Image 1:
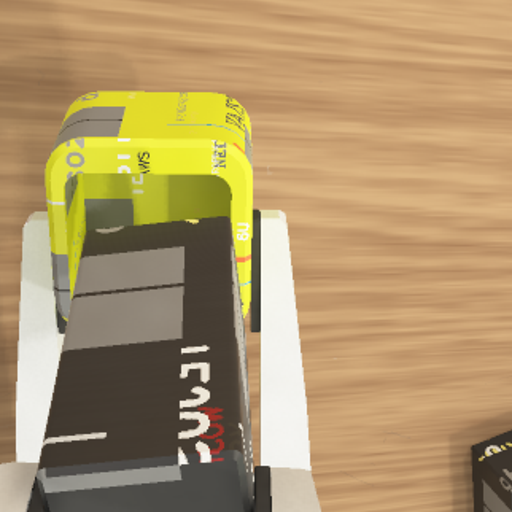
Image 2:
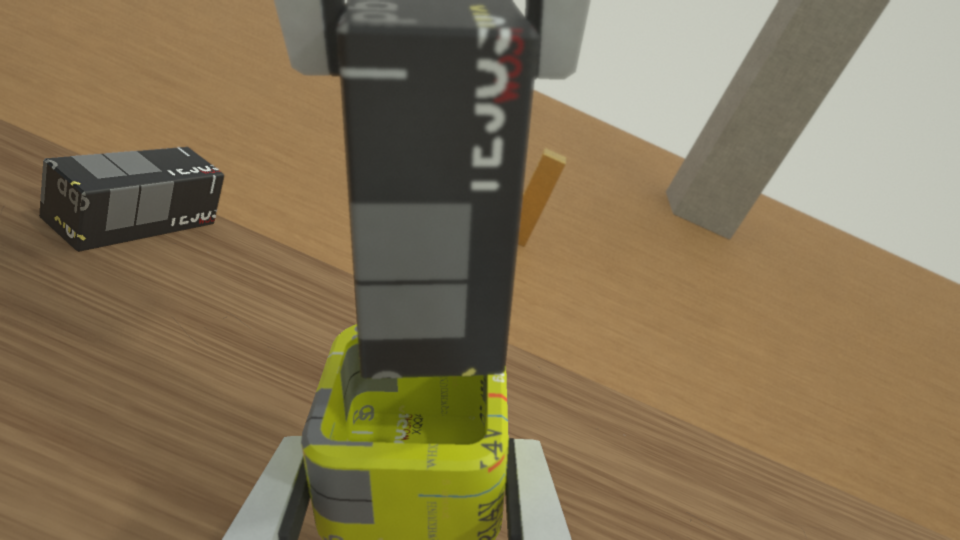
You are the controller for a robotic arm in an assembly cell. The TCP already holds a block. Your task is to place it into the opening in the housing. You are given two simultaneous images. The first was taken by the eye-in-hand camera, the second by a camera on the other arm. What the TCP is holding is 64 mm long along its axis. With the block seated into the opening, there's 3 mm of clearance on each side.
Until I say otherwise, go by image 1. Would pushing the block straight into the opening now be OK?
Not yet. Turn the block 7° clockwise, as seen from its back end. Shift the block 4.5 mm to the left. Then push it straight in.

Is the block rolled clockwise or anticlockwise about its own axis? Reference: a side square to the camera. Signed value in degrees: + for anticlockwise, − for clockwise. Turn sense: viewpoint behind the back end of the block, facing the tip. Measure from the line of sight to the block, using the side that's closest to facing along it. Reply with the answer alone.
+11

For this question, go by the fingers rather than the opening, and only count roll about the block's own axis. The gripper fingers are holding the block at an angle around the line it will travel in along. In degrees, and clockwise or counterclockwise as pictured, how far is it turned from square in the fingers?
7 degrees, counterclockwise

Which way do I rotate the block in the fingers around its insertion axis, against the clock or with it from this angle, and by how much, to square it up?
With the clock, 7°
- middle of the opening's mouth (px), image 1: (149, 247)
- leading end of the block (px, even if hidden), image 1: (167, 282)
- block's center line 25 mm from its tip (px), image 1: (162, 362)
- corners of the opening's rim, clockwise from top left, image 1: (61, 172), (232, 174), (230, 317), (72, 315)
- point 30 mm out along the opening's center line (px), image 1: (136, 330)
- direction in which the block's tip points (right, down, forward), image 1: [-0.02, -0.48, 0.88]
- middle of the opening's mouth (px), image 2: (411, 384)
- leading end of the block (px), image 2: (431, 333)
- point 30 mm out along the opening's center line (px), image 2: (406, 268)
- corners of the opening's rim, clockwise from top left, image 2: (348, 335), (488, 339), (487, 445), (316, 440)
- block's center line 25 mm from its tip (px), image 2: (432, 229)
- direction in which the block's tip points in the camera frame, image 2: [-0.05, 0.83, 0.55]
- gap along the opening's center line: 14.0 mm
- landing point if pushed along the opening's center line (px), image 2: (431, 384)
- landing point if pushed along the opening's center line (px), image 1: (171, 246)
